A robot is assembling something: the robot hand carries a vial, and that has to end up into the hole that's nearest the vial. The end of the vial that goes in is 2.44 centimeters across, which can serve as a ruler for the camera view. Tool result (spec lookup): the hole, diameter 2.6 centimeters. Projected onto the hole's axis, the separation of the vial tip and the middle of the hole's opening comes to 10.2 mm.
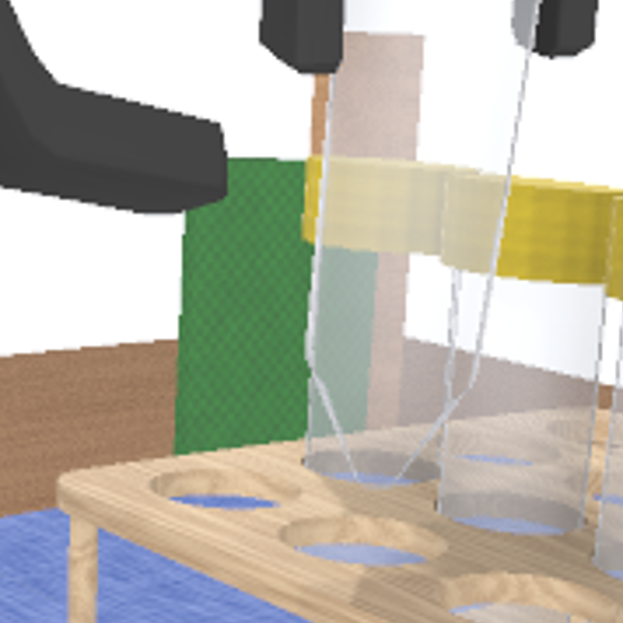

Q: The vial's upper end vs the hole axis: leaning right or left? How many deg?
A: Right, 3 degrees
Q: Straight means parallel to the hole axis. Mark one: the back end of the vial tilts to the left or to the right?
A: right
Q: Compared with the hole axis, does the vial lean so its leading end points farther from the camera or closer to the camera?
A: Farther
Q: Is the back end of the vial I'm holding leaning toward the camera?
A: Yes.
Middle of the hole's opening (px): x=362, y=539
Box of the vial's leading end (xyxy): [355, 464, 395, 490]
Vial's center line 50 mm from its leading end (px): x=415, y=183
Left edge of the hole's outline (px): x=277, y=532
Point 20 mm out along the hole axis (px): x=372, y=410
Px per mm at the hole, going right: 6.6
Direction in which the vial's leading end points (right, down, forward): [-0.05, 0.69, 0.72]
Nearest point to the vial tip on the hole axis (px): x=367, y=473
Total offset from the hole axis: 2 mm
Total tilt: 25 degrees
